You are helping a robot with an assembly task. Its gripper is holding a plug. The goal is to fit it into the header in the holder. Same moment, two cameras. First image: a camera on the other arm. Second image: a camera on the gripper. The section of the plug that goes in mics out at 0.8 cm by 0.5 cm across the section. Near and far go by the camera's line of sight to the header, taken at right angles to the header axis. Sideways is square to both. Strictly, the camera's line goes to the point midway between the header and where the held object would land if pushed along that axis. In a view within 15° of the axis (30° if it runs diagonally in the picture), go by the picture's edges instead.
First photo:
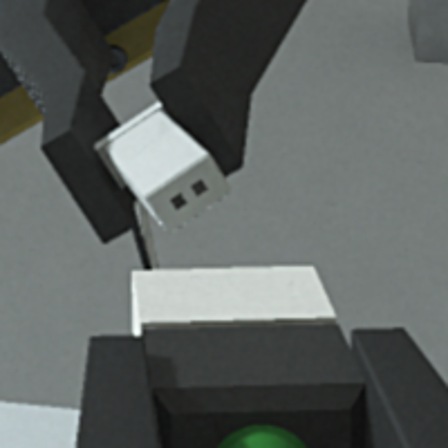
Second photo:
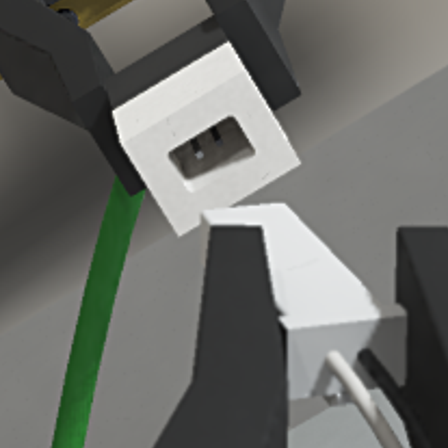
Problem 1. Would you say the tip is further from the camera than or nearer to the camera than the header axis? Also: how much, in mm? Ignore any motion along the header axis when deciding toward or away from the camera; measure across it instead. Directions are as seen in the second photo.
3.2 mm nearer
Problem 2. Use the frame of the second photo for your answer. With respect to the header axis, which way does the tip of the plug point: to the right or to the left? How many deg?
9 degrees left
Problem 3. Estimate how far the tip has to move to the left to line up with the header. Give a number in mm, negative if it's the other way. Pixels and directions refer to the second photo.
-0.2
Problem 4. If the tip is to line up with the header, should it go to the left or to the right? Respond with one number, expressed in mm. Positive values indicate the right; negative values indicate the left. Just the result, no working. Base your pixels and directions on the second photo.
+0.2
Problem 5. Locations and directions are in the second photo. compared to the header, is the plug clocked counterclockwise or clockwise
clockwise
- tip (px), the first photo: (189, 194)
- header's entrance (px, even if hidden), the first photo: (223, 337)
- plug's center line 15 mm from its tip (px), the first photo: (157, 161)
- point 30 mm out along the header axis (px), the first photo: (191, 218)
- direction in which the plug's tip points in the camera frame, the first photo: [0.11, 0.08, -0.99]
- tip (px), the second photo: (242, 232)
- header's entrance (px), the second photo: (211, 153)
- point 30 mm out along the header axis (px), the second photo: (260, 271)
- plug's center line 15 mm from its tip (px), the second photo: (301, 302)
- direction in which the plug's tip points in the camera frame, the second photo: [-0.24, -0.13, 0.96]
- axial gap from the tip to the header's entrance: 28.2 mm
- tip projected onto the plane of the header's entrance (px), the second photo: (199, 127)
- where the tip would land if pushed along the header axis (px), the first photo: (219, 301)
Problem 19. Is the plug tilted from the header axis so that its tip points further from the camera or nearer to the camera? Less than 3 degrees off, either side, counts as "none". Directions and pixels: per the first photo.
none
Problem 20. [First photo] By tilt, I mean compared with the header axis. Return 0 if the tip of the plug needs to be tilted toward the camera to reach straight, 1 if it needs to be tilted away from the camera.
1
